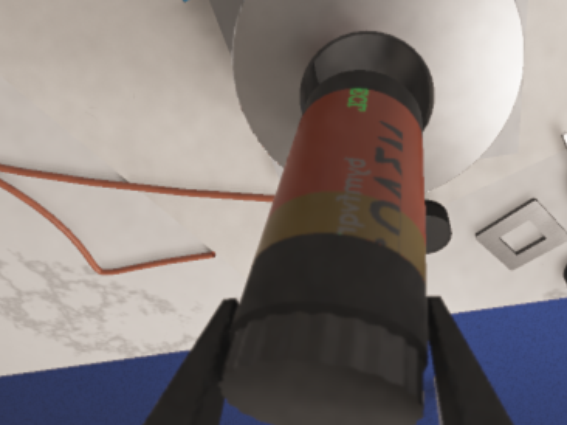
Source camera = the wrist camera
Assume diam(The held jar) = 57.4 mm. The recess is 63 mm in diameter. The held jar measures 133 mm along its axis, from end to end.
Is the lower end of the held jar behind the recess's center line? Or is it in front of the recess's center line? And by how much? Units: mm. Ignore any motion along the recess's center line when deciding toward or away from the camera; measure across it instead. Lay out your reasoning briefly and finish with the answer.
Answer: Leading end at (362,125), recess at (366,102)
Gap along the axis ≈ 12.1 mm
Pushed straight in, it lands at (362,113)
Its miss has a component of 10.9 px away from the viewer
Scale that way ≈ 1.89 px/mm
Offset = 10.9 / 1.89 = 5.8 mm
=> behind, 5.8 mm
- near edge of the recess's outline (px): (369,35)
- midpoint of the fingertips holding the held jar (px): (333,304)
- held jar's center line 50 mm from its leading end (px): (352,195)
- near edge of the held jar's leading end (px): (363,72)
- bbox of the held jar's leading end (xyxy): [308, 72, 417, 168]
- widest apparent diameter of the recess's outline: 127 px
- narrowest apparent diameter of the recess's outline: 122 px
